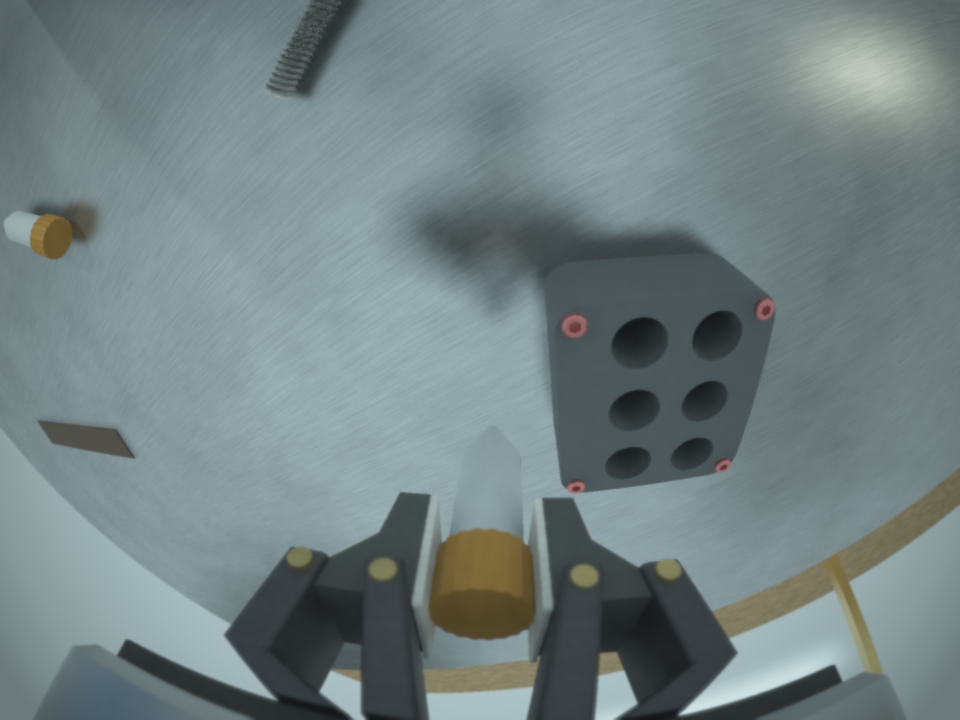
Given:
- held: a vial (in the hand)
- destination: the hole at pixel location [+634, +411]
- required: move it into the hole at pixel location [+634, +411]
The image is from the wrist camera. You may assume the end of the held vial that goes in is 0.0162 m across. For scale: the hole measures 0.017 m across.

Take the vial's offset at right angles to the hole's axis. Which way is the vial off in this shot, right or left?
It's off to the left.

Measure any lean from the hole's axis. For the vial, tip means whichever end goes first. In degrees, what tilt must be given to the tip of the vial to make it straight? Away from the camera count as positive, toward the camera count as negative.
-9°

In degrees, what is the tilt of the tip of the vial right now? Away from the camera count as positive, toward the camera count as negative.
+9°

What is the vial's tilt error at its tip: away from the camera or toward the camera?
The tip is off by 9° away from the camera.

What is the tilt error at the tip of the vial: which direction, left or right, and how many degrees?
Left, 2°
